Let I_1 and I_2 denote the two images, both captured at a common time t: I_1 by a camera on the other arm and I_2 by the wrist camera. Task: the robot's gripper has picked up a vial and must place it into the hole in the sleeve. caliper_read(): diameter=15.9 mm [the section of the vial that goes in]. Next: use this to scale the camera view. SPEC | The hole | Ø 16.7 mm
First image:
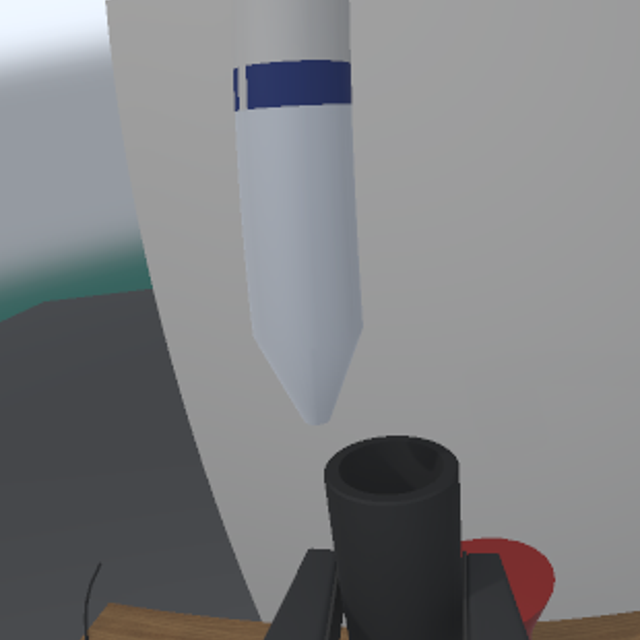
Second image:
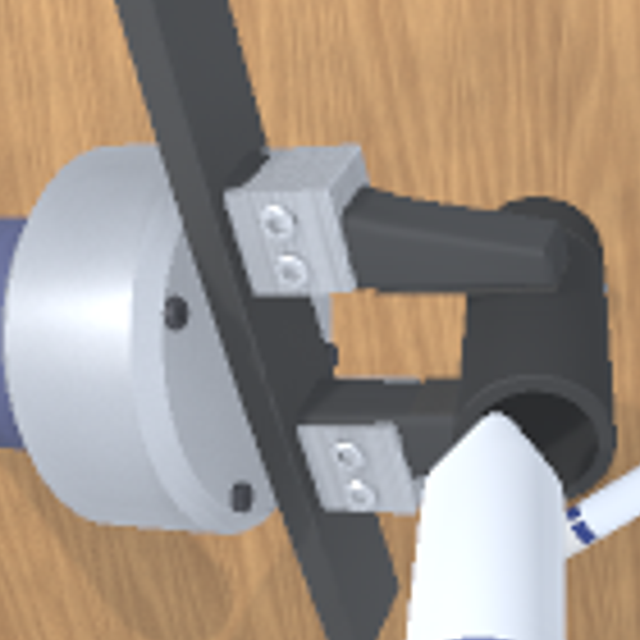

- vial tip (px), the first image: (317, 419)
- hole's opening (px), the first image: (391, 465)
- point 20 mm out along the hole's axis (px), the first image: (382, 348)
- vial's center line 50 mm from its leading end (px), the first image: (292, 73)
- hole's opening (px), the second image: (534, 444)
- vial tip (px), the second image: (497, 427)
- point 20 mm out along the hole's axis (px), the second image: (533, 542)
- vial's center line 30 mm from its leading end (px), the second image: (488, 591)
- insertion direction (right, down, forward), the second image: [0.00, -0.43, 0.90]
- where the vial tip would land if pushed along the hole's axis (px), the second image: (499, 383)
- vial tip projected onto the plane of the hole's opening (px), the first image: (324, 474)
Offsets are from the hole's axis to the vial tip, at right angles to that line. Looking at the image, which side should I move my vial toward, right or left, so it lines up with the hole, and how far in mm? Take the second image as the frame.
Right, 5 mm
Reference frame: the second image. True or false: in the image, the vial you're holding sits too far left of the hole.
True
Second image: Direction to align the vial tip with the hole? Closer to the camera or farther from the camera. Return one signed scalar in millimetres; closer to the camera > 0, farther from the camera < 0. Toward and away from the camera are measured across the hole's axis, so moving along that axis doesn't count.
-9
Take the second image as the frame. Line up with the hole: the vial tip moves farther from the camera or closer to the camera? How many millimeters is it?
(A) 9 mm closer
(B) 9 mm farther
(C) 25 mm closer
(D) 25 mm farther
B
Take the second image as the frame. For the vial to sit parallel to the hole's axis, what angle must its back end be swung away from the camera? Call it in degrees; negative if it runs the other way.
0
